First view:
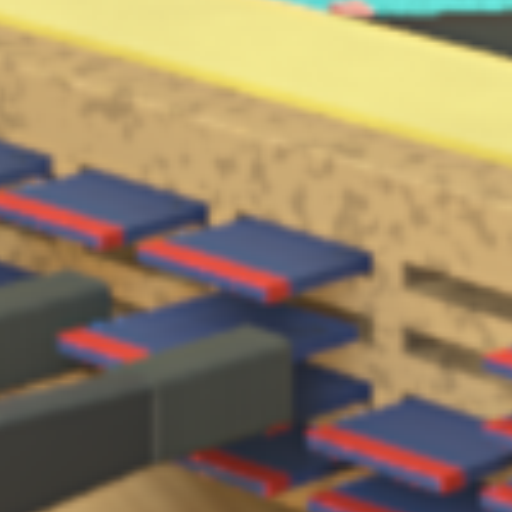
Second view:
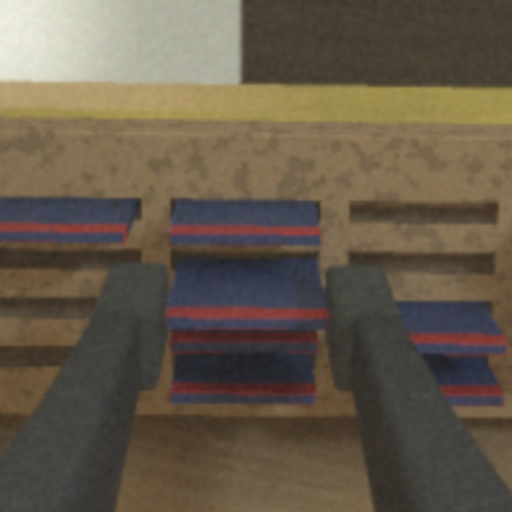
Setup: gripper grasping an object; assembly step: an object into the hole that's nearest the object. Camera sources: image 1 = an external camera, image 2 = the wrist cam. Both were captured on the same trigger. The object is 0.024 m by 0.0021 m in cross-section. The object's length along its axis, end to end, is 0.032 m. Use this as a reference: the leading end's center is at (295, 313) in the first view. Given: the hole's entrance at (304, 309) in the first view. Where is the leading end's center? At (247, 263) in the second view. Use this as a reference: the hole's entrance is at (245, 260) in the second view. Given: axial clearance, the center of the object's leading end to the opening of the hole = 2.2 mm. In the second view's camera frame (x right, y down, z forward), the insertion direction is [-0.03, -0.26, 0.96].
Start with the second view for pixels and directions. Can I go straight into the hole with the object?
Yes. It's lined up and straight, so slide it straight in.
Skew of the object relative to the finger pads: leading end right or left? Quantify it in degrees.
0°
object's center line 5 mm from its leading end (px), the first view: (269, 321)
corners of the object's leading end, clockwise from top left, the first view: (232, 285), (360, 326), (360, 341), (232, 300)
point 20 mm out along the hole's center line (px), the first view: (197, 341)
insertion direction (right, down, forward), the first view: [0.62, -0.34, 0.71]
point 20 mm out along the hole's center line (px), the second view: (244, 294)
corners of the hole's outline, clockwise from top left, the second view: (170, 248), (319, 250), (319, 272), (170, 271)
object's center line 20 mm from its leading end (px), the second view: (247, 298)
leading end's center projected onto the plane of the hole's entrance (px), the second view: (247, 260)
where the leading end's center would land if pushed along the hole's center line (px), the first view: (306, 310)
